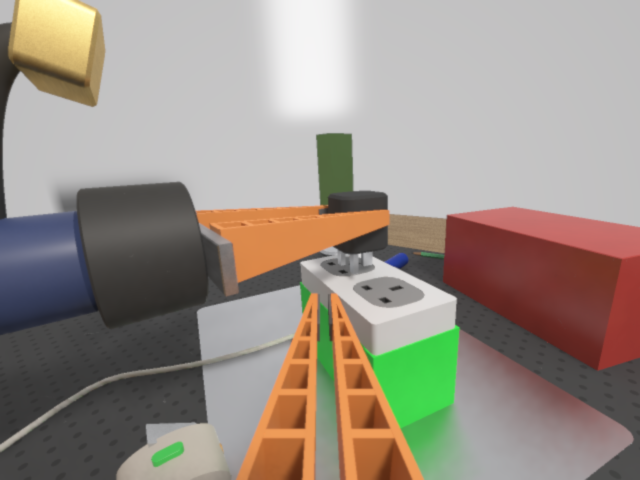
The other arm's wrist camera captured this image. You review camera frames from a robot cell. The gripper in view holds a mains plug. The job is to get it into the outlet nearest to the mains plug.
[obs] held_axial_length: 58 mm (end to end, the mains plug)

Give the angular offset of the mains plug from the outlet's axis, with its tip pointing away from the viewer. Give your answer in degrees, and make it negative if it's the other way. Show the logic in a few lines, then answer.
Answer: If it were straight, the mains plug would be seen about 69° from end-on
It's seen about 71° from end-on
Its top leans 71 - 69 = 2° away from the viewer, so its tip points toward the viewer
Answer: -2
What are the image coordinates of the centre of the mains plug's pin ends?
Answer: [358, 266]
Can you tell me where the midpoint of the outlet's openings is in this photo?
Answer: [346, 265]
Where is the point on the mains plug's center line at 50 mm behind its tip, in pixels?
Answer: [357, 203]
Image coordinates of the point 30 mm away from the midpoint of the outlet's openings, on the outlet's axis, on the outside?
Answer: [345, 231]
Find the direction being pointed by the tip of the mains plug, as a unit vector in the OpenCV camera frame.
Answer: [0.05, 0.97, 0.24]
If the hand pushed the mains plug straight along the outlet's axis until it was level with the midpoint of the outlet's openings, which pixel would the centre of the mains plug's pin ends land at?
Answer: [358, 272]
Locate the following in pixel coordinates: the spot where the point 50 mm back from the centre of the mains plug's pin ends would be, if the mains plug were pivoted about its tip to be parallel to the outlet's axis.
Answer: [356, 204]
